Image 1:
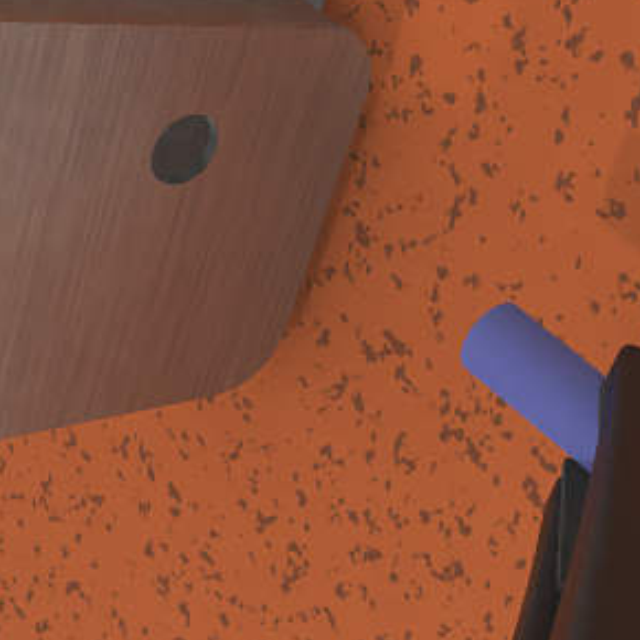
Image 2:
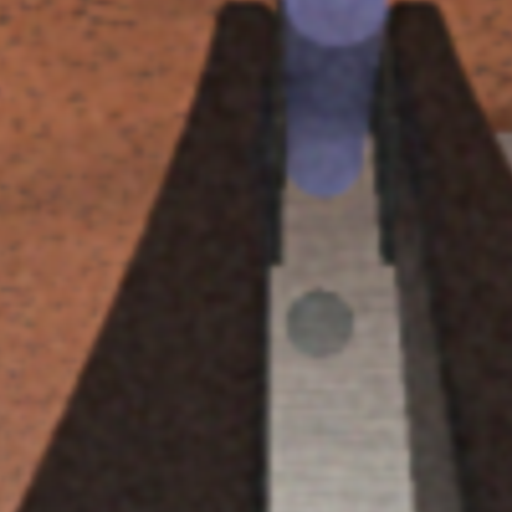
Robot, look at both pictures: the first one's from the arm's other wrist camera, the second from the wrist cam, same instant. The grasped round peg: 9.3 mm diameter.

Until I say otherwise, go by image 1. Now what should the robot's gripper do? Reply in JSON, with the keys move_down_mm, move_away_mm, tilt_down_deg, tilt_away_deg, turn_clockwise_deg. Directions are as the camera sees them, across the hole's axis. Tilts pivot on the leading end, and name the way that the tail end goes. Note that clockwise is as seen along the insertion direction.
{"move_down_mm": 6.0, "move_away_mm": -9.3, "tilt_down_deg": 0, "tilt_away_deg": 0, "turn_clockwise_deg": 0}
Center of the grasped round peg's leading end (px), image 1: (490, 336)
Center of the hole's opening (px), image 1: (185, 149)
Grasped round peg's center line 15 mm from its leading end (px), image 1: (582, 412)
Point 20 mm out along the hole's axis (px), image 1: (290, 238)
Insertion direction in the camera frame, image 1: [-0.71, -0.58, 0.40]
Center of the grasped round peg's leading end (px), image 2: (323, 158)
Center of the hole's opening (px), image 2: (319, 324)
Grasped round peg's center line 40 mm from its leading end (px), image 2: (333, 38)
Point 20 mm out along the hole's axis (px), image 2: (323, 293)
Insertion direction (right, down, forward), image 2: [0.00, 0.35, 0.94]
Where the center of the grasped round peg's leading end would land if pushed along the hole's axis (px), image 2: (316, 246)
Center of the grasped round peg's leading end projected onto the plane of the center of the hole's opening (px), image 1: (256, 144)
